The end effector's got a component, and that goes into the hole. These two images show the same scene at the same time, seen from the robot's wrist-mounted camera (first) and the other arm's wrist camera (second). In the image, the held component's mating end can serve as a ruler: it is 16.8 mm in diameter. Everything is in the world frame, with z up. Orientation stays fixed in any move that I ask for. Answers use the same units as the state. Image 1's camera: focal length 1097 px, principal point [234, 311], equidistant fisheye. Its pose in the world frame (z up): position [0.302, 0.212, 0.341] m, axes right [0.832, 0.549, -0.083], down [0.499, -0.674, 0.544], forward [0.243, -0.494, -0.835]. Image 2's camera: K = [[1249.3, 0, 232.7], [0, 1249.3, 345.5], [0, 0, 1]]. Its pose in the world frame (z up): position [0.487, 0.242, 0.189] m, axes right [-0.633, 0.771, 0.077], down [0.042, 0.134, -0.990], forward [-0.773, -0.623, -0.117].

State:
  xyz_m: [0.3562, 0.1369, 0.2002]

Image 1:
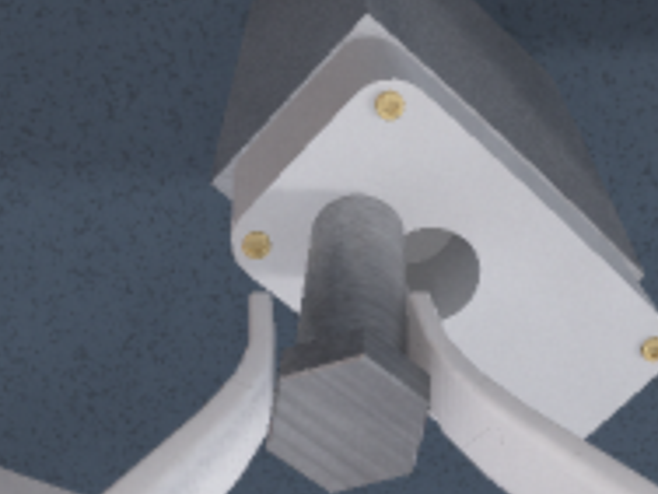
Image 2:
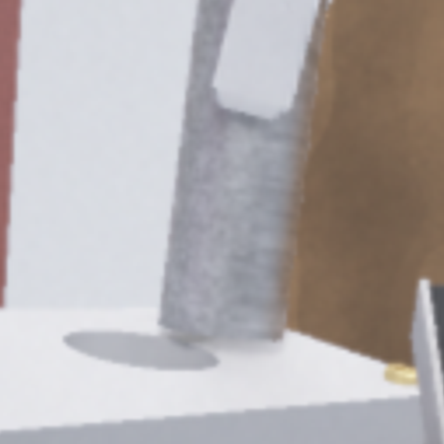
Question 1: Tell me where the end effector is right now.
[0.3562, 0.1369, 0.2002]
